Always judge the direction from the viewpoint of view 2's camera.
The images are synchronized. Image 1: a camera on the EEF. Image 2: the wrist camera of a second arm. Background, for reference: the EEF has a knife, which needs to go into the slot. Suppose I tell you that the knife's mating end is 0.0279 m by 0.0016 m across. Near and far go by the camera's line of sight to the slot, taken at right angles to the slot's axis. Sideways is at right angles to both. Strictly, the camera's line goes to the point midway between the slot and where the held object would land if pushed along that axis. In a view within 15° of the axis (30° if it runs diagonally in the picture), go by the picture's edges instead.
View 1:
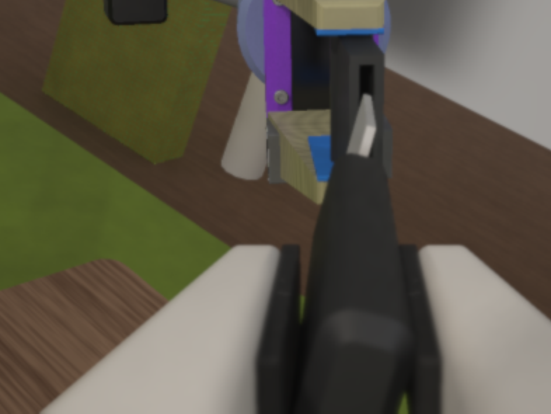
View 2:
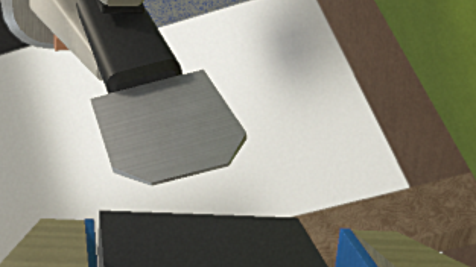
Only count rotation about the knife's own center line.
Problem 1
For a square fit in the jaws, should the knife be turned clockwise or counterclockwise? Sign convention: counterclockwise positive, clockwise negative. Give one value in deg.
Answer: -15
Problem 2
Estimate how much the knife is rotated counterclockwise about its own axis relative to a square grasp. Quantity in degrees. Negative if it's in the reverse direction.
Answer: 15
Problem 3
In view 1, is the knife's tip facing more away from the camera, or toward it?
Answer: away
